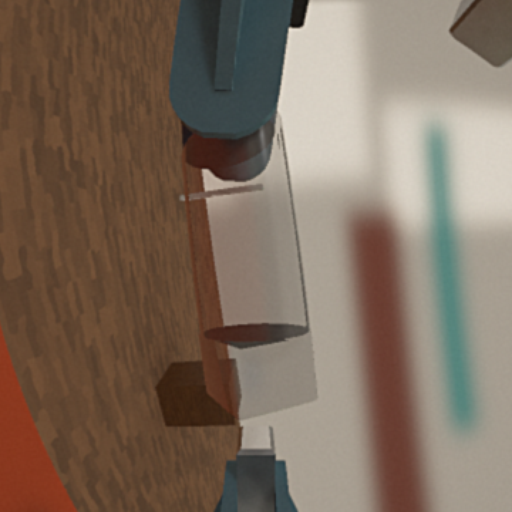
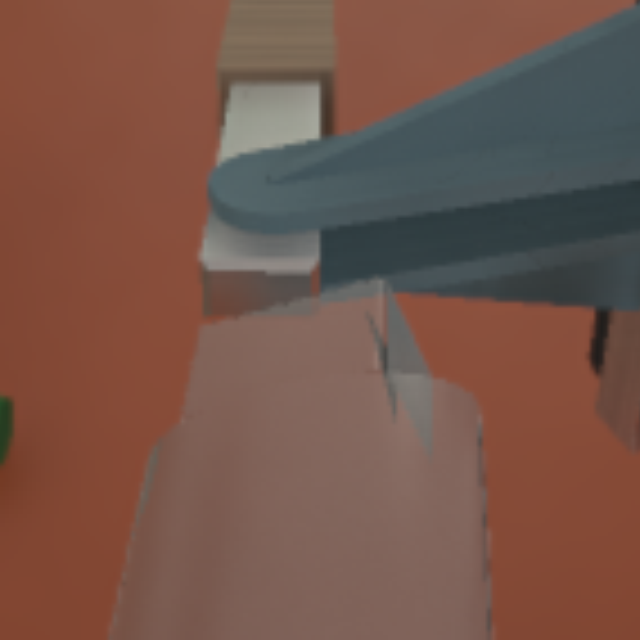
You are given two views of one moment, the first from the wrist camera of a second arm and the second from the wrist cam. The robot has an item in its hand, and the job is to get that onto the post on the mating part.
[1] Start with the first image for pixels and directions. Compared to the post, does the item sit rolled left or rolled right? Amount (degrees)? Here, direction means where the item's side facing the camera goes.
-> 22° right
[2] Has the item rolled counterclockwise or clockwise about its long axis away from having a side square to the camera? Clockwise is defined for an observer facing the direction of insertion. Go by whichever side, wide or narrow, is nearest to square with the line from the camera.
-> Counterclockwise
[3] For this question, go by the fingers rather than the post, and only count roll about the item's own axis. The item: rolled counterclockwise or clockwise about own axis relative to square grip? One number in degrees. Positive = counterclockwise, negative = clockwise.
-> 23
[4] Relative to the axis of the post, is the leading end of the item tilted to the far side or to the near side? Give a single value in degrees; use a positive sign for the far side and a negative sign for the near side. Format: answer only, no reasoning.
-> -3
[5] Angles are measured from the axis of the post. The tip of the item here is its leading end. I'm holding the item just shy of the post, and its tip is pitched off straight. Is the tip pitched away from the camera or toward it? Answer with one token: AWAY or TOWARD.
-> TOWARD
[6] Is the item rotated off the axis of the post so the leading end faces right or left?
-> Right
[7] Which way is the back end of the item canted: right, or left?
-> It's canted left.
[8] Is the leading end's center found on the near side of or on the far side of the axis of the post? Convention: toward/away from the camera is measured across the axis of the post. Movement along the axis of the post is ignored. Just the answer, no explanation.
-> Near side
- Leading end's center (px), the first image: (257, 396)
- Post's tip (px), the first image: (255, 436)
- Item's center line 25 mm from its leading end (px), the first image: (243, 283)
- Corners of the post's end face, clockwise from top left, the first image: (243, 425), (268, 425), (270, 448), (241, 448)
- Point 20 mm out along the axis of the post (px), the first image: (255, 360)
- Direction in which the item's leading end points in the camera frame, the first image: [0.12, 0.99, 0.02]
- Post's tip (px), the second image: (259, 293)
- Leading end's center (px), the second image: (316, 353)
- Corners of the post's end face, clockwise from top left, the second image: (208, 271), (310, 271), (310, 316), (210, 315)
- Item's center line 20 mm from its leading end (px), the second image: (305, 480)
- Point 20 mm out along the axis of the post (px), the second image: (251, 388)
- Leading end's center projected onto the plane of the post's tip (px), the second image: (317, 291)
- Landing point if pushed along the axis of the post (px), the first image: (257, 450)
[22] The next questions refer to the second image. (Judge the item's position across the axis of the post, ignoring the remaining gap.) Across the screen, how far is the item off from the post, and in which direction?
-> 7 mm to the right
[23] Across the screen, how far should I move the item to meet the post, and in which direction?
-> 7 mm to the left
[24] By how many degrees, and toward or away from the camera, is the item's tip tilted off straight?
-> 7 degrees, toward the camera.
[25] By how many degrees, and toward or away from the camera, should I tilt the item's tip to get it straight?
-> 7 degrees, away from the camera.
